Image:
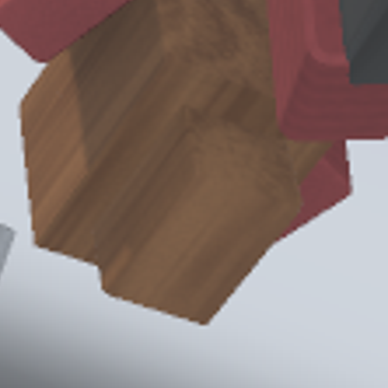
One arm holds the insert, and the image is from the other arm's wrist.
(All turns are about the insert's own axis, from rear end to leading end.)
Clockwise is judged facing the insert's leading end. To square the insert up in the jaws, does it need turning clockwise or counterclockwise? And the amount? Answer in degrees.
clockwise, 19°

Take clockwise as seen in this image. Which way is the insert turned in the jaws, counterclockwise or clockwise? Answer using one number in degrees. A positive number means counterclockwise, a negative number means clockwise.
19

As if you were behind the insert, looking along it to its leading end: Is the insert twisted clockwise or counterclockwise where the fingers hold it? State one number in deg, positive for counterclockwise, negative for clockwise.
-19
